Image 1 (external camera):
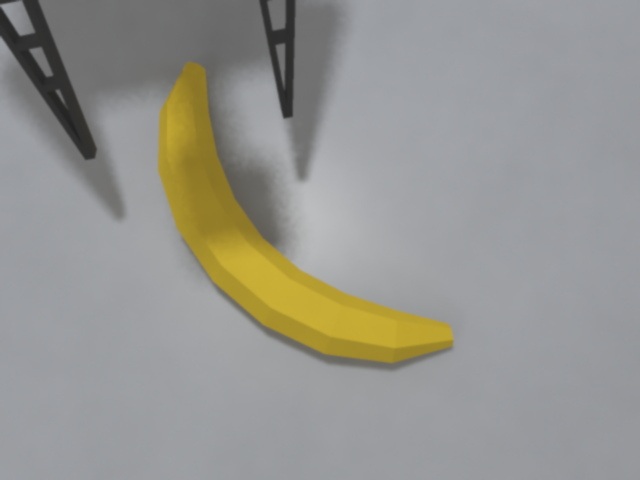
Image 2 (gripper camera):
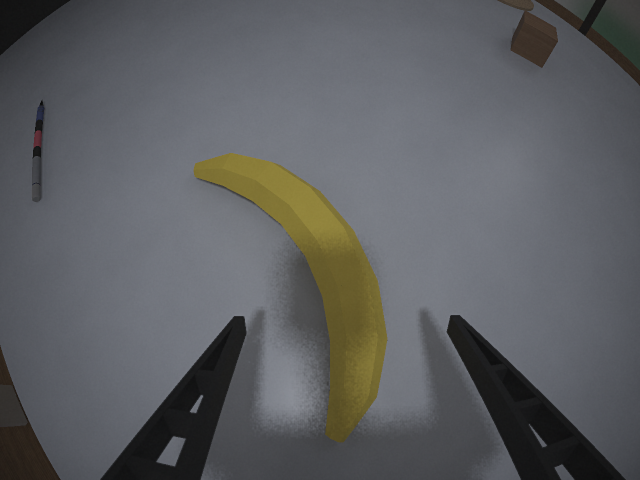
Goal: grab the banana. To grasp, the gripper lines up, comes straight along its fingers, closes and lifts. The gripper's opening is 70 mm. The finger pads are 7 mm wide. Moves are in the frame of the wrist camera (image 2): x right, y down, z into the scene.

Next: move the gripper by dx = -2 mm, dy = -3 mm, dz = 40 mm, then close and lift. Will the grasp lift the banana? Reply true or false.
true
